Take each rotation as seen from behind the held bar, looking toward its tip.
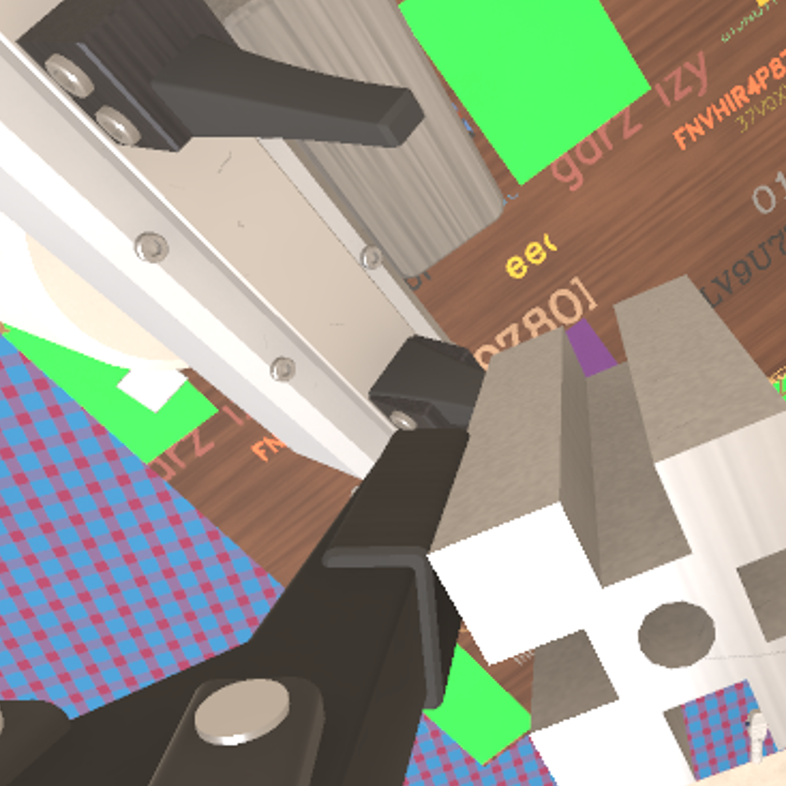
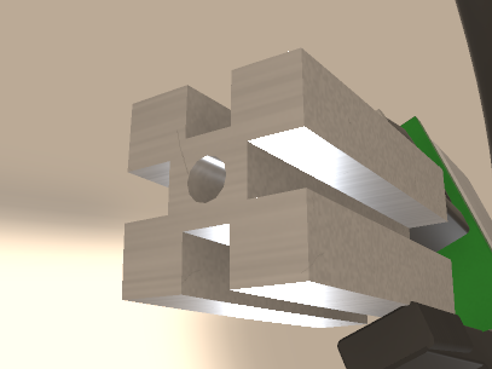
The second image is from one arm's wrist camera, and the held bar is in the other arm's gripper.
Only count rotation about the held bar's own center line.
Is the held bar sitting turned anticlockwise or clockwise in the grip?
anticlockwise

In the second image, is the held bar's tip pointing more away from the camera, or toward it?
toward
